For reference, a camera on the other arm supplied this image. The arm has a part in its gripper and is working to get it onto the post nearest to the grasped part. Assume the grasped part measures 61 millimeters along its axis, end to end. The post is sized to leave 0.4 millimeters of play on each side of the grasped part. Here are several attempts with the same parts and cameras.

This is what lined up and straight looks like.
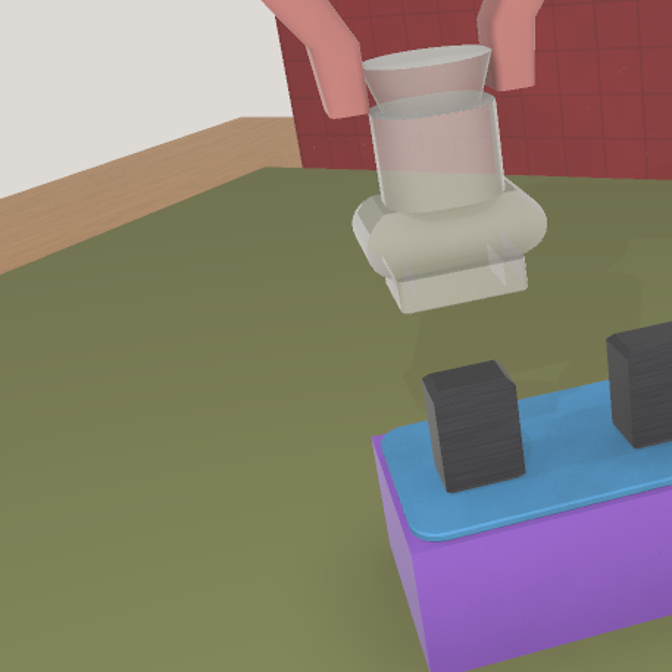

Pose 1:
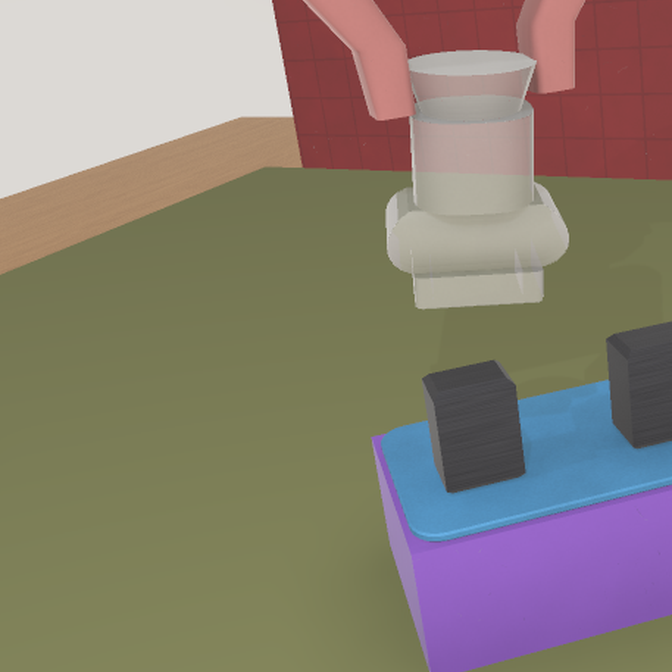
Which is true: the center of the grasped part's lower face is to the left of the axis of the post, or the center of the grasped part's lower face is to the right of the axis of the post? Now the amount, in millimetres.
Right, 5.5 mm
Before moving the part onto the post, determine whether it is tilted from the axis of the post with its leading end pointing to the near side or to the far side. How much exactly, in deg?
Far side, 3 degrees

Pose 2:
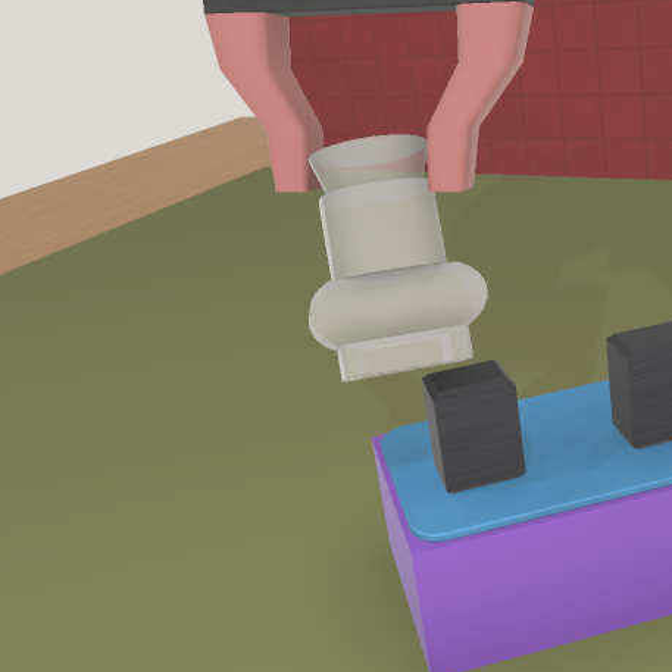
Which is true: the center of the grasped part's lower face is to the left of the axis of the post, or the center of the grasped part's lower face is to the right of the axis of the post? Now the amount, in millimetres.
Left, 16.5 mm
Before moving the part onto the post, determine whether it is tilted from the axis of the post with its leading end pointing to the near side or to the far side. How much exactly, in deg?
Near side, 26 degrees

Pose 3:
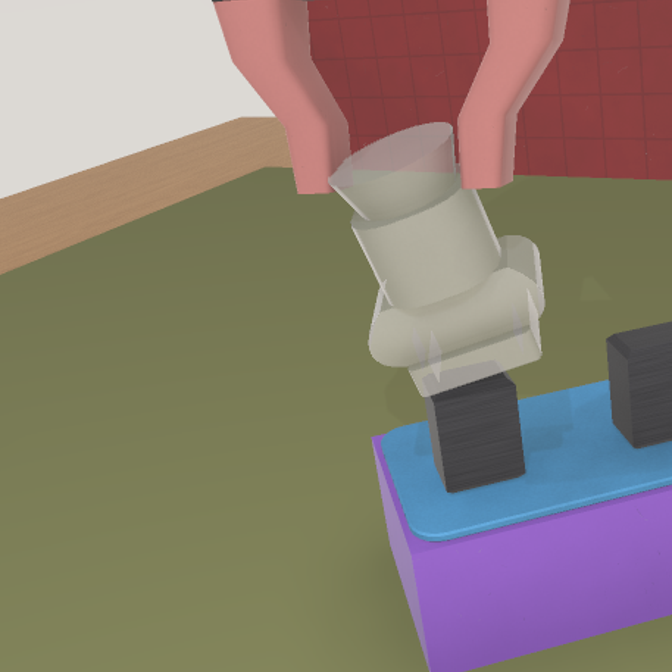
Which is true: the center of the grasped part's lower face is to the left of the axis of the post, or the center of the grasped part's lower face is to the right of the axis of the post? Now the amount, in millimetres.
Right, 4.7 mm
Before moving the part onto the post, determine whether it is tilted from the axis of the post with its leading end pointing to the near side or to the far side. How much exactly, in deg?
Far side, 4 degrees

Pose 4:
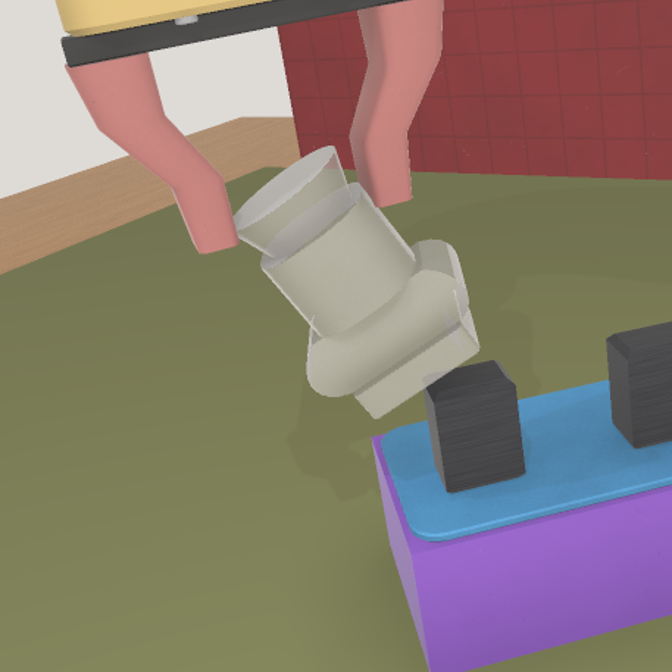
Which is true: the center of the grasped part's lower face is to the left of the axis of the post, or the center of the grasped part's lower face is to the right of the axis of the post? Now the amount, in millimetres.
Left, 11.3 mm
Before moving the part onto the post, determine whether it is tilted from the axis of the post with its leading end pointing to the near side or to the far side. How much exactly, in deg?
Far side, 3 degrees

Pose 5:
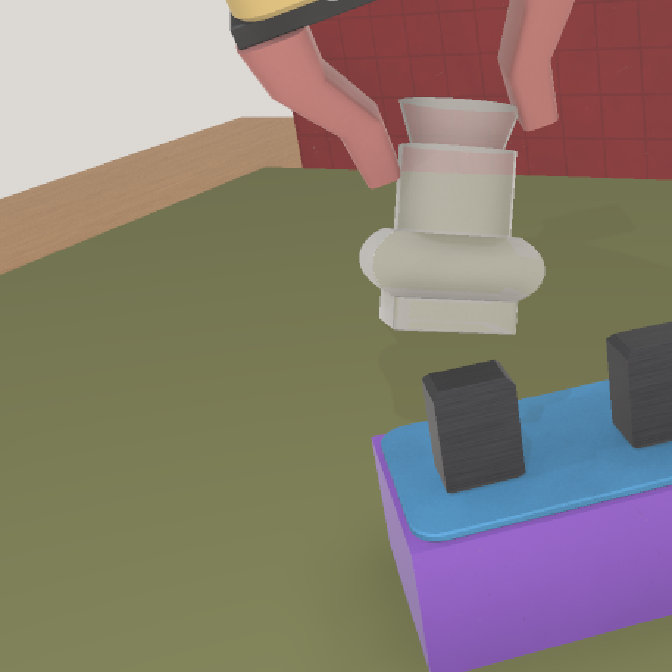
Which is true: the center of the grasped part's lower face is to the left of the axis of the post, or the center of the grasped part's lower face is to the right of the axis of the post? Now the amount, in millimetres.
Left, 4.1 mm
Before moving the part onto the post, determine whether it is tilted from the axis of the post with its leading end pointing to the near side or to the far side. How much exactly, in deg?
Near side, 16 degrees

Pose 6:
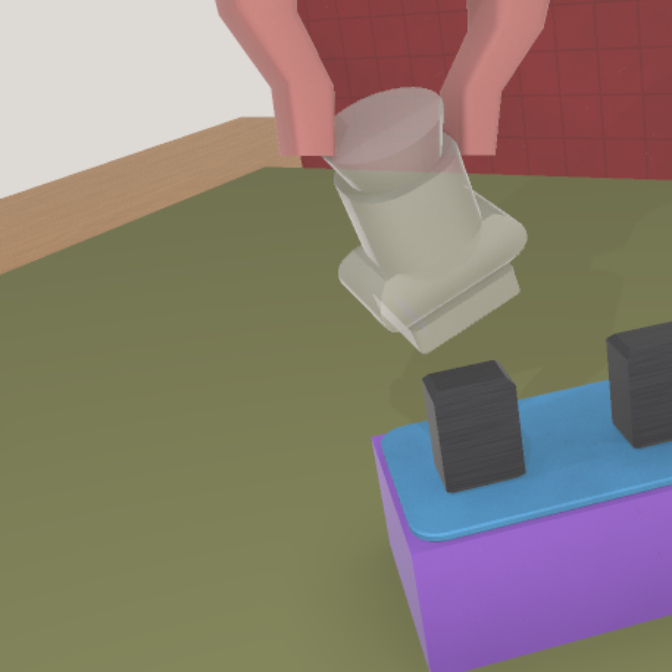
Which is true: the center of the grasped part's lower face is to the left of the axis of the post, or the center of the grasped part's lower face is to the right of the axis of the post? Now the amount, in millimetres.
Left, 2.1 mm
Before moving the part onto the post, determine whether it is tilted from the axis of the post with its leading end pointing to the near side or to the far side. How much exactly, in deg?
Far side, 18 degrees

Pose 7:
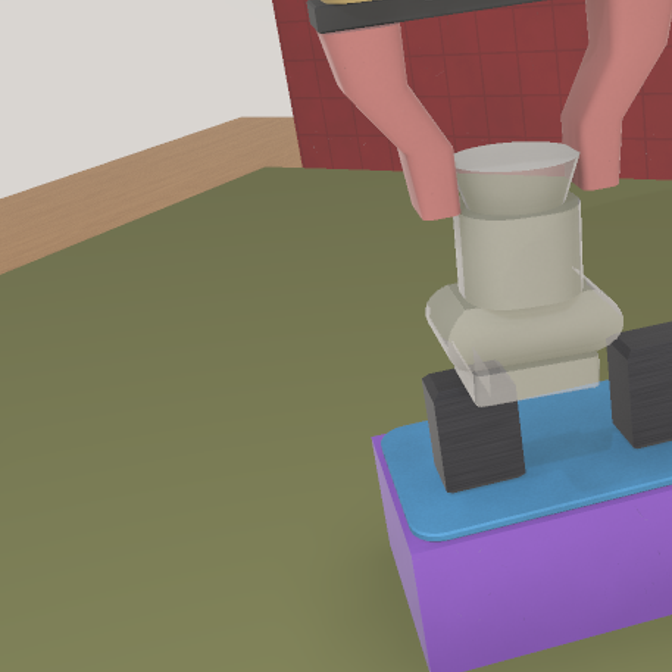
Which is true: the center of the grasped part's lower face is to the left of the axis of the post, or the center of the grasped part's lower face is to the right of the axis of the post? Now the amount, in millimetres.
Right, 15.9 mm
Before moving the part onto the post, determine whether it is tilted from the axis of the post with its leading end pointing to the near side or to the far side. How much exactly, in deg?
Near side, 1 degree
